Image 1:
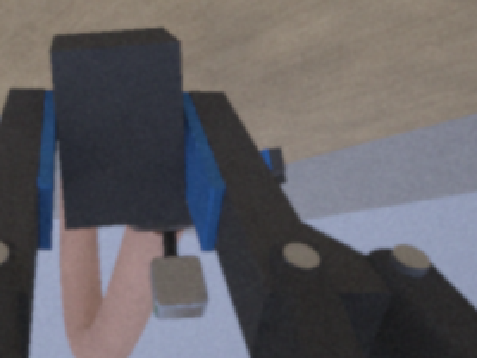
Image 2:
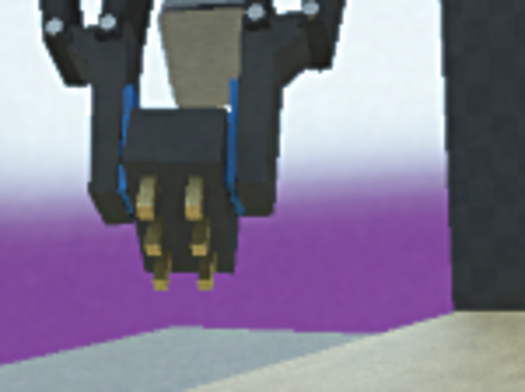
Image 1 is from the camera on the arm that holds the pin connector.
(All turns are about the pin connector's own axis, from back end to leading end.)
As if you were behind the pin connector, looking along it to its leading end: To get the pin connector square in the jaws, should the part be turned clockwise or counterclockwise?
clockwise
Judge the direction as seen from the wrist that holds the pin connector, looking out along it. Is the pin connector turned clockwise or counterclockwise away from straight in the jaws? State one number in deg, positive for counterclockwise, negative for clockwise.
6
